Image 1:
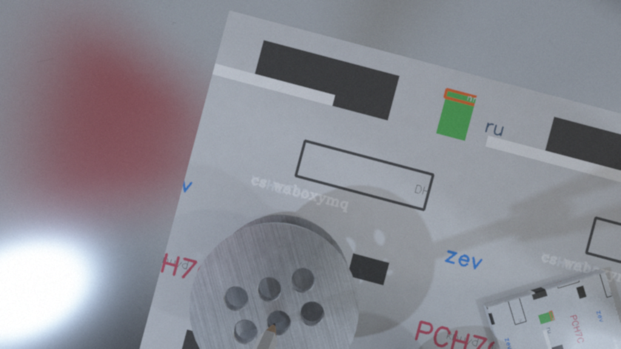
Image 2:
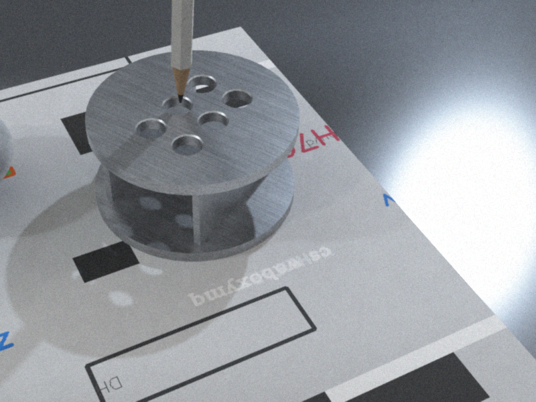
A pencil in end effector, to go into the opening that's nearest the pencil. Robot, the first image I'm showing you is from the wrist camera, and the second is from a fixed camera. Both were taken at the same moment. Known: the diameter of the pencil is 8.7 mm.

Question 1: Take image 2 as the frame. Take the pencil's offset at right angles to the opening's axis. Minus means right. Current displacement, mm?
-1.3 mm

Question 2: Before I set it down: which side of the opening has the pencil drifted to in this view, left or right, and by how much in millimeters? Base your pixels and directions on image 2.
Right, 1.3 millimeters

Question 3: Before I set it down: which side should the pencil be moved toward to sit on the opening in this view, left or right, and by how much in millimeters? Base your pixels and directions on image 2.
Left, 1.3 millimeters

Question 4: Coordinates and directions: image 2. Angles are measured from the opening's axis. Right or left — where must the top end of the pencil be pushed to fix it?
It must be pushed to the left.

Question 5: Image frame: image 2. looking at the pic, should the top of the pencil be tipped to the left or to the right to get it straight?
left

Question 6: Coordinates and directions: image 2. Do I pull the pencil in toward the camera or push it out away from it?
Pull it in toward the camera, 1.5 mm.

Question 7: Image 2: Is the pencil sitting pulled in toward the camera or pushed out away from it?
Pushed out away from the camera, 1.5 mm.

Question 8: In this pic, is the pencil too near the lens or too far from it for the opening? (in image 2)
Too far
